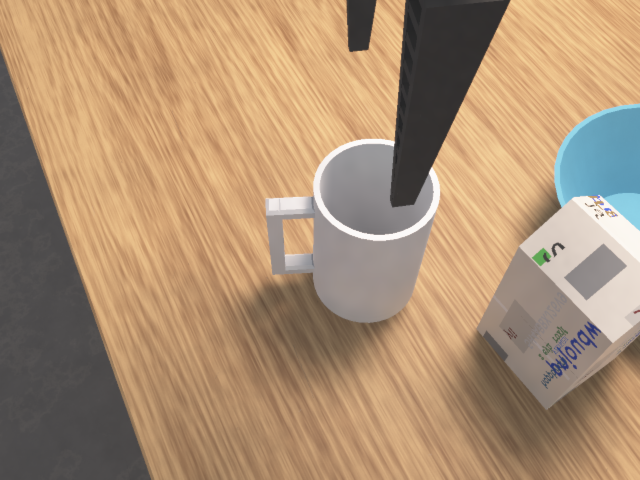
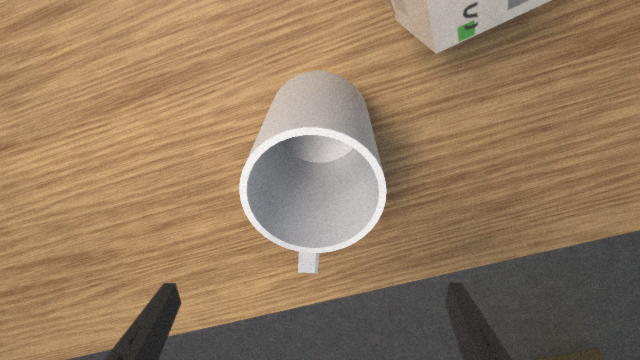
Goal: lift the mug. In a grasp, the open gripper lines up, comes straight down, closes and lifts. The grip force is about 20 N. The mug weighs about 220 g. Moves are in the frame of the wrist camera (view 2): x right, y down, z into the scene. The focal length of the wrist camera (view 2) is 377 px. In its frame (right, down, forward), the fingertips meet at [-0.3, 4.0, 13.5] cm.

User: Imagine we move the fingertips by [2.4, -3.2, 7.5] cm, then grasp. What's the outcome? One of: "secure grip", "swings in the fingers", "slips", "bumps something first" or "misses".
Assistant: bumps something first

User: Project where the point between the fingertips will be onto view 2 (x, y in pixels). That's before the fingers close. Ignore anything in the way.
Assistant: [357, 195]

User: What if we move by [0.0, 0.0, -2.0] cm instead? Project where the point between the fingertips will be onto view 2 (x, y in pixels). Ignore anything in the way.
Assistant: [309, 312]

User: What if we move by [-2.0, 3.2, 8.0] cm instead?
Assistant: [279, 307]

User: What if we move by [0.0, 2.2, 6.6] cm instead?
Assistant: [314, 297]

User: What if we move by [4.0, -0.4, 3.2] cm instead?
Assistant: [403, 262]
